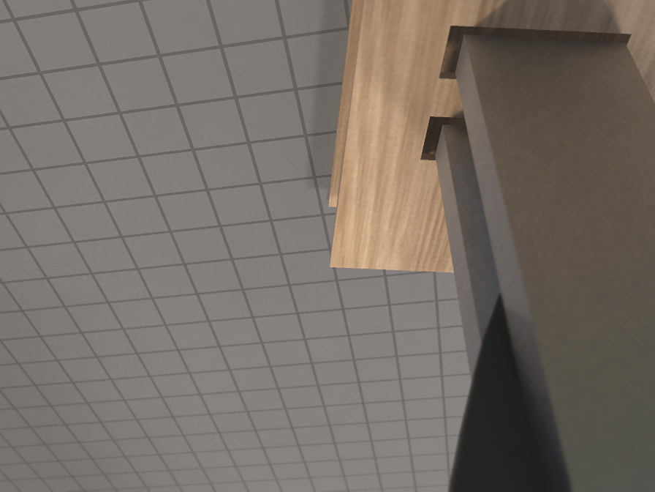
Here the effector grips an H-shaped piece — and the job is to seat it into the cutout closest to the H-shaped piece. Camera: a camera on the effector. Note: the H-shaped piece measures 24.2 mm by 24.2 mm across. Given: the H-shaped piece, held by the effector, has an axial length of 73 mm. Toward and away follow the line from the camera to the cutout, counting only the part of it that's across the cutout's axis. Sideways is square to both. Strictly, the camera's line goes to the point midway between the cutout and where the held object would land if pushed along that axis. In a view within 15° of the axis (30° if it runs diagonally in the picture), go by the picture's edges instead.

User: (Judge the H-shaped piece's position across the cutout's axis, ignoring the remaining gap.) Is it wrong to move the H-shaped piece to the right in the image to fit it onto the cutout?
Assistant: Yes

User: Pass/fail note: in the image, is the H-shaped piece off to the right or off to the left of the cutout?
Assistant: Off to the right
